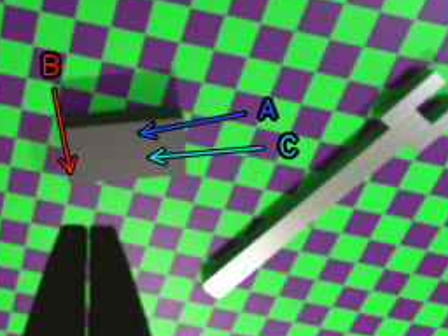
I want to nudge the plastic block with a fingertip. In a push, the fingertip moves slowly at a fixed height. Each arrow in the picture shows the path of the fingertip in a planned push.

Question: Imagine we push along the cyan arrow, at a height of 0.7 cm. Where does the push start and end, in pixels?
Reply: From [262, 147] to [150, 157]

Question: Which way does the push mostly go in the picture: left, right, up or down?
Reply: left

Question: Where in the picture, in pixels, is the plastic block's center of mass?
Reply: [123, 144]

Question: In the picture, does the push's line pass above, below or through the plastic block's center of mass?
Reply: Below it

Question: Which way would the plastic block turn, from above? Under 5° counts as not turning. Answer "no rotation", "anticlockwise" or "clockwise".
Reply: clockwise
